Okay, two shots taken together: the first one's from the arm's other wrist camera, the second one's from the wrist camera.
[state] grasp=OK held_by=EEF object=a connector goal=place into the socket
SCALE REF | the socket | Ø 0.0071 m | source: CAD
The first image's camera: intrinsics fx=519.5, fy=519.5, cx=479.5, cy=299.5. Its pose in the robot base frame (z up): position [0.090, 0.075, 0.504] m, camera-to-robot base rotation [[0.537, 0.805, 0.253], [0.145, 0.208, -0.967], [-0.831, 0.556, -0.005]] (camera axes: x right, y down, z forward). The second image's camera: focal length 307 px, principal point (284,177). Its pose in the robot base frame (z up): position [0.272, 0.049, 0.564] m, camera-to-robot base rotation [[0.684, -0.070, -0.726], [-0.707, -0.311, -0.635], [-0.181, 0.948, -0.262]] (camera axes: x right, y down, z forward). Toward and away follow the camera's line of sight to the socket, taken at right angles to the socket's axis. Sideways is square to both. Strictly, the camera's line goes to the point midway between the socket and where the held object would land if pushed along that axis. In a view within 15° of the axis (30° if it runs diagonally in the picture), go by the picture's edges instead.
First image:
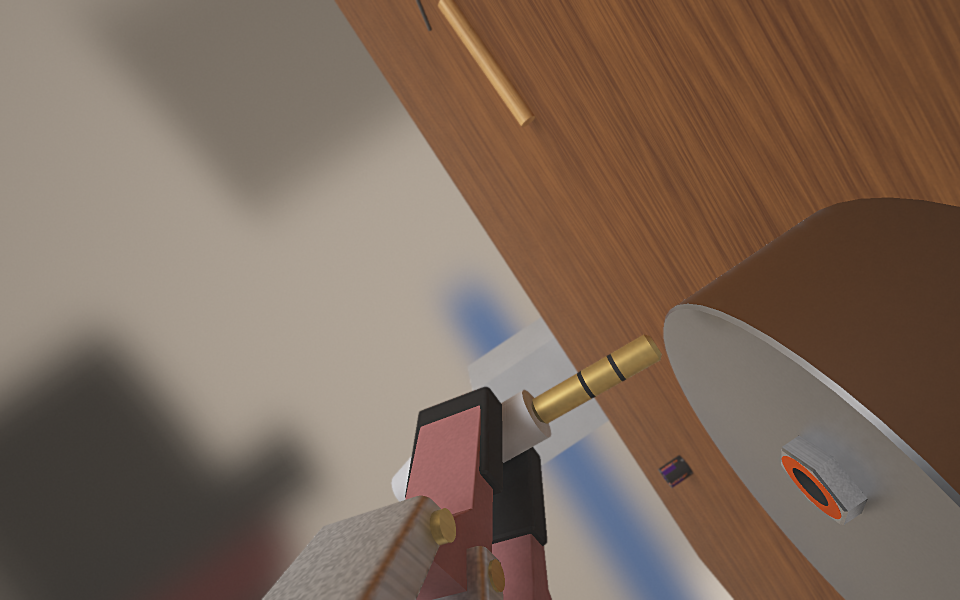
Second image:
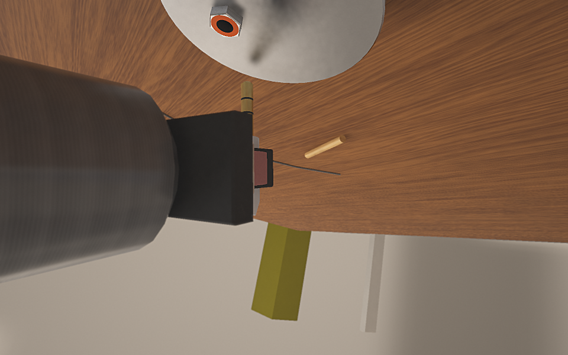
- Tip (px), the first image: (655,345)
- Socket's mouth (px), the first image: (810,486)
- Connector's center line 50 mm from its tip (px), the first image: (465,454)
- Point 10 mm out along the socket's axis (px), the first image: (760,519)
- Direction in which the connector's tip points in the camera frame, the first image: [0.81, -0.53, -0.23]
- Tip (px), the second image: (247,83)
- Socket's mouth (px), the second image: (224,26)
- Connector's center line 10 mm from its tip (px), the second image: (247,101)
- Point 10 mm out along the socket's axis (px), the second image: (219,46)
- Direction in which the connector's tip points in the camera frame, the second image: [-0.02, -0.99, 0.14]
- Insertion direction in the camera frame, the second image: [0.18, -0.95, 0.26]
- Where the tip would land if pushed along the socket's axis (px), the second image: (248,78)
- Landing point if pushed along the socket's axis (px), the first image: (667,337)
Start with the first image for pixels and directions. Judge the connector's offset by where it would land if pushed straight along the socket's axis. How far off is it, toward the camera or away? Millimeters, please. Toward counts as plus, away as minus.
-9.5 mm
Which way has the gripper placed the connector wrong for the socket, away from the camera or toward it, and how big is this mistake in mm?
Away from the camera, 9.5 mm.
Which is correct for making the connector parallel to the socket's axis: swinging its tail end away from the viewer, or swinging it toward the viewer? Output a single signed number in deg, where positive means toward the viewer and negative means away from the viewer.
+12
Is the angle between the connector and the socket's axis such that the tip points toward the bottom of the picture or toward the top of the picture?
Down
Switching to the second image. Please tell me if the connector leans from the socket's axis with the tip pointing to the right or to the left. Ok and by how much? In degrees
Left, 13°
